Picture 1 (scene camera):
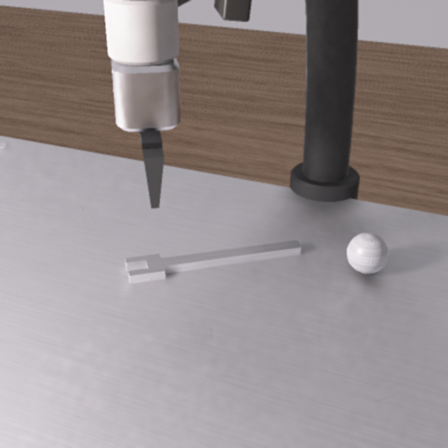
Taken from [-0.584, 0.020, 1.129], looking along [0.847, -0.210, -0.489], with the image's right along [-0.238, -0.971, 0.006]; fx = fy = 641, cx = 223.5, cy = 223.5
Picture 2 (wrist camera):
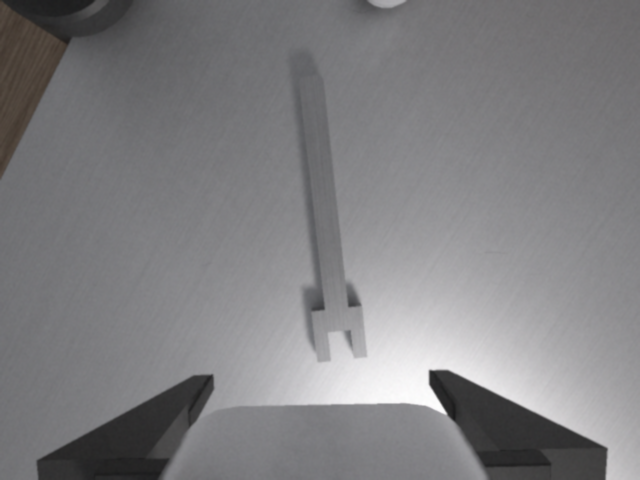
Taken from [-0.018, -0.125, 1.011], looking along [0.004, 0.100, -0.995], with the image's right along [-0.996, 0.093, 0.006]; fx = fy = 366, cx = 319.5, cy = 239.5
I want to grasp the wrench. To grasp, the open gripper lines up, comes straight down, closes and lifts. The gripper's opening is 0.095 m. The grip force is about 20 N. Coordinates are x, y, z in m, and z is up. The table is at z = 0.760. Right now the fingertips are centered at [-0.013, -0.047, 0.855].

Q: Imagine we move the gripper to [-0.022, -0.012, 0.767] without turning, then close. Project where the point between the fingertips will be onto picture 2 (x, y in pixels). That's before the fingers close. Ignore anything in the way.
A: [337, 365]

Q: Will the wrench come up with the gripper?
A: No

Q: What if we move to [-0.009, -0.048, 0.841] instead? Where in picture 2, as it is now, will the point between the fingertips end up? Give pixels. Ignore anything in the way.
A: [312, 365]

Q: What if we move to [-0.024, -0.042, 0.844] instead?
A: [345, 376]
